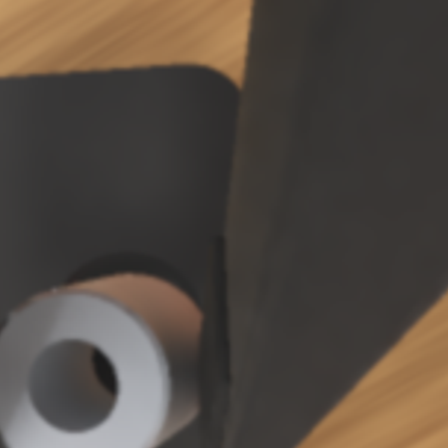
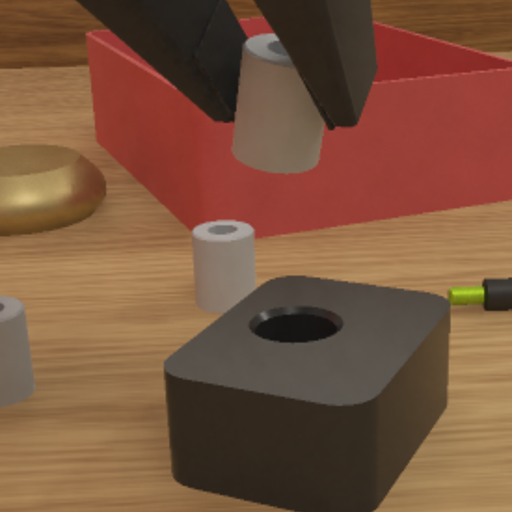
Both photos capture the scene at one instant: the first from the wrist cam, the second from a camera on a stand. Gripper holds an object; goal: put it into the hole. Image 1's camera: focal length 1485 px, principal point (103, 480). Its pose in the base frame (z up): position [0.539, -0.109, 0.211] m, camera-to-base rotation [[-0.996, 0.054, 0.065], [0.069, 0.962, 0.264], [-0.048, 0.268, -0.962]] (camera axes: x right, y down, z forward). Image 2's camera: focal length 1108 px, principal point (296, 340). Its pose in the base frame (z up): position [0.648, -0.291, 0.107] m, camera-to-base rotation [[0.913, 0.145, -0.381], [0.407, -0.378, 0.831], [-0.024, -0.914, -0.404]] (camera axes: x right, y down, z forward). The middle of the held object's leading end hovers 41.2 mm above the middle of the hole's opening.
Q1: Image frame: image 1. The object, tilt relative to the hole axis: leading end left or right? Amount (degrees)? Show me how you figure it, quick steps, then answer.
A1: Leading end at (131, 359)
20 mm back along its center line: (83, 381)
If it were straight, that would be at (125, 397)
The difference has a component of 42.8 px left
At about 10.0 px/mm, that's 42.8 / 10.0 = 4.3 mm
Its back end leans asin(4.3 / 20) = 12° that way, so its leading end points right
So: Right, 12 degrees
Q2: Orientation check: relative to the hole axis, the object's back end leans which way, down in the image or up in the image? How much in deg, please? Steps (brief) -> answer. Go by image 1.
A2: Leading end at (131, 359)
20 mm back along its center line: (83, 381)
If it were straight, that would be at (125, 397)
The difference has a component of 14.6 px up in the image
At about 9.81 px/mm, that's 14.6 / 9.81 = 1.5 mm
Its back end leans asin(1.5 / 20) = 4° that way, so its leading end points down in the image
So: Up, 4 degrees
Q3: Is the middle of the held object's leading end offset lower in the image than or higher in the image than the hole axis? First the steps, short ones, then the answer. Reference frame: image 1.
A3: Leading end at (131, 359), hole at (126, 331)
Gap along the axis ≈ 41.2 mm
Pushed straight in, it lands at (140, 303)
Its miss has a component of 28.2 px up in the image
Scale that way ≈ 7.1 px/mm
Offset = 28.2 / 7.1 = 4.0 mm
So: Higher
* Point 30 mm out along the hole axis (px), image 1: (118, 374)
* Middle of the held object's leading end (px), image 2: (275, 154)
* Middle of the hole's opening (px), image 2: (296, 323)
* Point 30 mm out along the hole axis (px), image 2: (292, 200)
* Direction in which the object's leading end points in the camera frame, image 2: [-0.13, 0.83, 0.55]
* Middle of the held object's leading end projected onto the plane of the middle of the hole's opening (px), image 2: (280, 328)
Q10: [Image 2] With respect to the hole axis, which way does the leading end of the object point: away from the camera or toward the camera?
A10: Away
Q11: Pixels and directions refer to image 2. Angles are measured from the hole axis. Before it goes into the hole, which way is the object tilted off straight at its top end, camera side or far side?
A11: Camera side
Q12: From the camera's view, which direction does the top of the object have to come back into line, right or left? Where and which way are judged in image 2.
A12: Left
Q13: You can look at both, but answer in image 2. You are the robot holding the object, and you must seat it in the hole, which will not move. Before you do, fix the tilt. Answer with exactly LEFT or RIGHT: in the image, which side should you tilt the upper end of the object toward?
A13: LEFT
